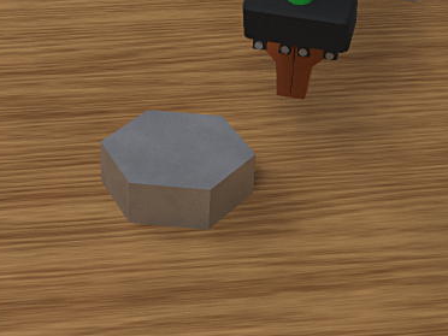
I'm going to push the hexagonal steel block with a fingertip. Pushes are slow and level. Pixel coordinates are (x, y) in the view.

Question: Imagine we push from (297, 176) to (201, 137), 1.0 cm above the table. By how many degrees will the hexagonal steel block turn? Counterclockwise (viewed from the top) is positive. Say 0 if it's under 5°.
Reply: 23
